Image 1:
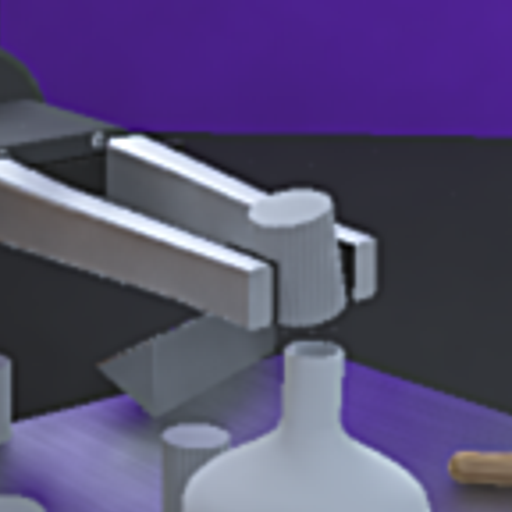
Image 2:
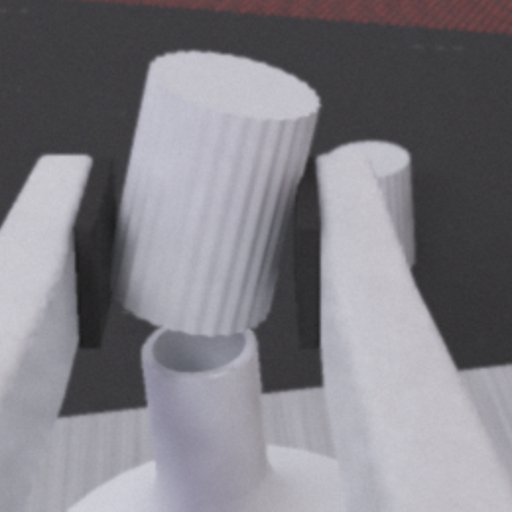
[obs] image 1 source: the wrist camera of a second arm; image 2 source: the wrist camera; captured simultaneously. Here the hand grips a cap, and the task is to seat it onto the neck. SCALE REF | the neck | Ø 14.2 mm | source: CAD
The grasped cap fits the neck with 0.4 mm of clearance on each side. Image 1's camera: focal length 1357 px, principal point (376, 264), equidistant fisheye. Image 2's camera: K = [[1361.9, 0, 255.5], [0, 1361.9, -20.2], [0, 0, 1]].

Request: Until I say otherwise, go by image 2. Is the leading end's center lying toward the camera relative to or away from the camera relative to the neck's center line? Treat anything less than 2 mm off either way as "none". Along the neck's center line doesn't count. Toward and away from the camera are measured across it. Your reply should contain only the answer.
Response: toward

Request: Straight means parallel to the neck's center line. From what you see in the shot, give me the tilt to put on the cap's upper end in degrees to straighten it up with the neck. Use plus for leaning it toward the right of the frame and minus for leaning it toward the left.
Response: -17°

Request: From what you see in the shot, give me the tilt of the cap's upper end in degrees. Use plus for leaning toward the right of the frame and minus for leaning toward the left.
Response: 17°
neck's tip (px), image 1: (314, 349)
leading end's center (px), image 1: (306, 305)
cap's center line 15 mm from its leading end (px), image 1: (296, 250)
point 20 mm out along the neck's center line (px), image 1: (318, 269)
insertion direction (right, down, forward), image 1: [-0.06, 0.97, 0.24]
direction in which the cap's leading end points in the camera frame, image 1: [0.12, 0.88, 0.46]
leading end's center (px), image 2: (187, 290)
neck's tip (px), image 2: (198, 345)
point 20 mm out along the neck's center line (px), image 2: (182, 198)
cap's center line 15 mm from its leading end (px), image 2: (214, 175)
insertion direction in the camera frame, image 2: [0.08, 0.95, 0.30]
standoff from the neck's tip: 10.0 mm
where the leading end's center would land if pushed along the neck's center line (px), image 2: (196, 363)
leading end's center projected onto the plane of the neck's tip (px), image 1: (304, 345)
